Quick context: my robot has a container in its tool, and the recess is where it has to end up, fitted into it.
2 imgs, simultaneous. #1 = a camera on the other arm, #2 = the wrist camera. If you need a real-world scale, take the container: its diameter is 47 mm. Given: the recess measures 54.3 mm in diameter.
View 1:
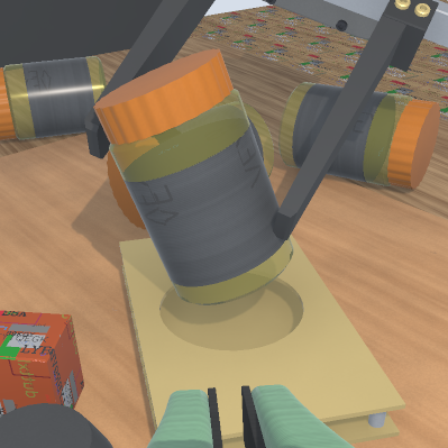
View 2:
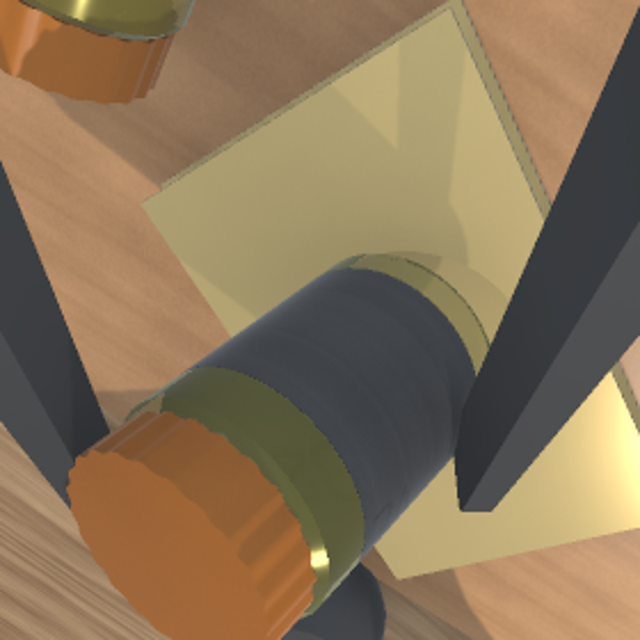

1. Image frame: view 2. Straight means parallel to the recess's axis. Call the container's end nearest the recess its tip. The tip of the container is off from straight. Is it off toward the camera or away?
toward
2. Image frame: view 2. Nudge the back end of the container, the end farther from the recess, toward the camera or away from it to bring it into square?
Toward the camera
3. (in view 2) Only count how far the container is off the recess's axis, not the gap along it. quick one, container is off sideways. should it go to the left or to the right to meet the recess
to the right
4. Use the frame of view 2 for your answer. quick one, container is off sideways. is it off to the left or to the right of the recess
to the left
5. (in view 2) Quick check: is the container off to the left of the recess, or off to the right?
It's off to the left.
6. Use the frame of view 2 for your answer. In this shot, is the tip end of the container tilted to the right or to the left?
It's tilted to the right.
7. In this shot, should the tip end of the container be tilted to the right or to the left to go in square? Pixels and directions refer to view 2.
It should be tilted to the left.
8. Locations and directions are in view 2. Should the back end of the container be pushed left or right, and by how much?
Right, 20°
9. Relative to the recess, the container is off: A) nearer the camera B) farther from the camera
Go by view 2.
A
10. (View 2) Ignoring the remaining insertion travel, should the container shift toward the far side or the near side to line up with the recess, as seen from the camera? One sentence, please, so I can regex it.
It should shift toward the far side.
